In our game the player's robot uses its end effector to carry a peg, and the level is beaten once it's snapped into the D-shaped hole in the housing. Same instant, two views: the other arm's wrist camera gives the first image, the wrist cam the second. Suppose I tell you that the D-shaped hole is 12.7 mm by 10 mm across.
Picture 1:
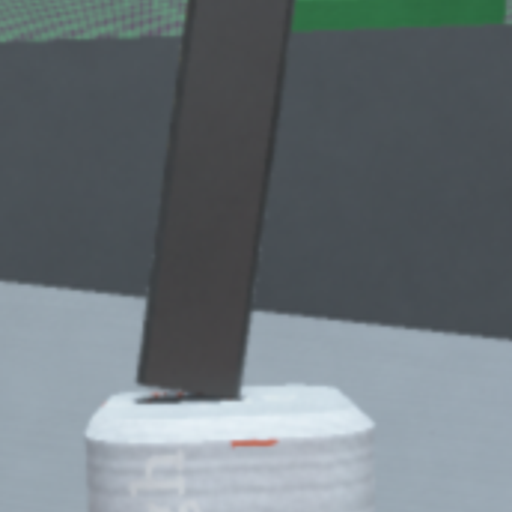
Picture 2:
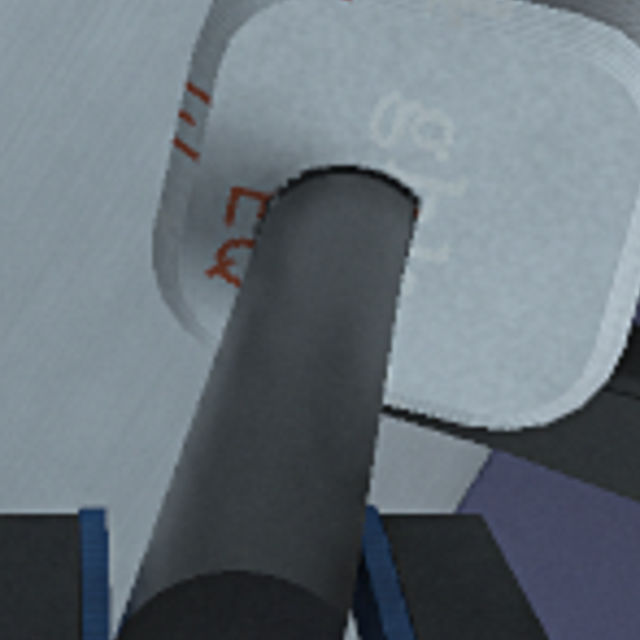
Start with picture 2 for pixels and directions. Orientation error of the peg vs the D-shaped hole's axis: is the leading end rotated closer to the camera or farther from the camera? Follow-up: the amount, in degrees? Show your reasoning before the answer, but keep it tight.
If it were straight, the peg would be seen about 25° from end-on
It's seen about 15° from end-on
Its tail end leans 25 - 15 = 10° closer to the camera, so its leading end points farther from the camera
=> farther, 10°
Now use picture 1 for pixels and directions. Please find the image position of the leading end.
(188, 389)
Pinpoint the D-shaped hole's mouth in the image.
(189, 399)
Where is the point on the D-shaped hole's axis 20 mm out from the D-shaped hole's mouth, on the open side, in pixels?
(184, 224)
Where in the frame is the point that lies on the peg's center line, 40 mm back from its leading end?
(235, 41)
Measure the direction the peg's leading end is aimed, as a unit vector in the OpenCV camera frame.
[-0.14, 0.99, 0.05]
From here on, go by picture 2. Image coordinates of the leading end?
(345, 262)
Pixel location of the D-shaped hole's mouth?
(347, 253)
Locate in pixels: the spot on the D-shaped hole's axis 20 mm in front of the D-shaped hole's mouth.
(319, 384)
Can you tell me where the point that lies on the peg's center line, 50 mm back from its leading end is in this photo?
(288, 508)
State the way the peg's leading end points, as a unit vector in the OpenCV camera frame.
[0.16, -0.16, 0.97]
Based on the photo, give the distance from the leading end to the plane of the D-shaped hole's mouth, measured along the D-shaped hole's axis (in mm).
1.1 mm
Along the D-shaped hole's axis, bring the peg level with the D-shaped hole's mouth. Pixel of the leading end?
(346, 255)
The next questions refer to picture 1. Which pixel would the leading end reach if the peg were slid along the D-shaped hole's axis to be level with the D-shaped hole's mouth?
(188, 399)
